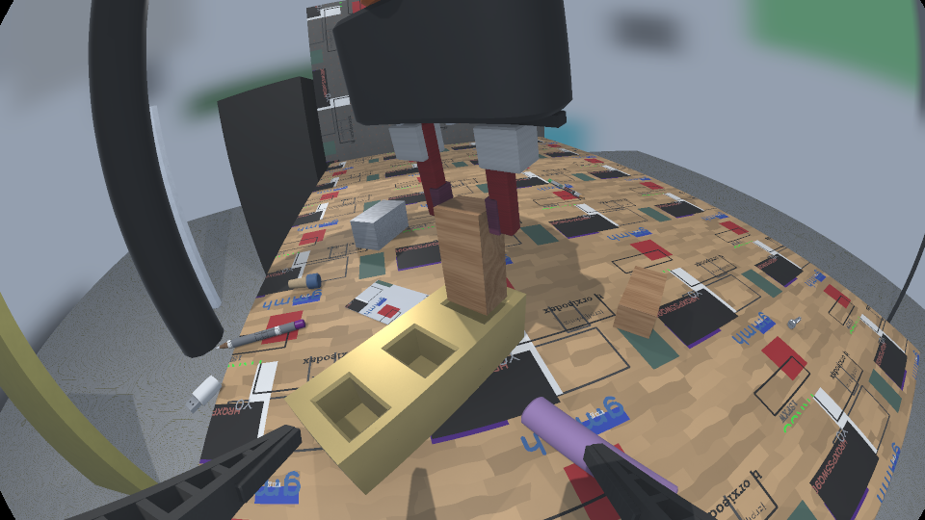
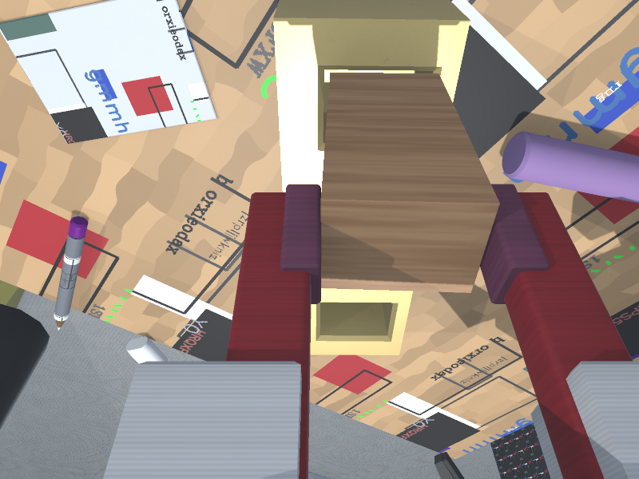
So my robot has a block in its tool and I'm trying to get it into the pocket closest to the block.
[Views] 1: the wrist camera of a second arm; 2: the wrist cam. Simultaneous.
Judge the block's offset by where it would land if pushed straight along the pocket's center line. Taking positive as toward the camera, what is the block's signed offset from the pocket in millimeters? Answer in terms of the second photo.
+1.2 mm

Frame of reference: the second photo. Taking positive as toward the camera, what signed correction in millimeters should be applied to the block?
-1.2 mm

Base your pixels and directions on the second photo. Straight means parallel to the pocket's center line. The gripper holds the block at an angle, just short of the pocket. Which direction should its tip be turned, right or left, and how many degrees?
Left, 2 degrees

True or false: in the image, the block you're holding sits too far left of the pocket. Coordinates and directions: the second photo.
False

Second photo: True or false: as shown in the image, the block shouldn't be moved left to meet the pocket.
False
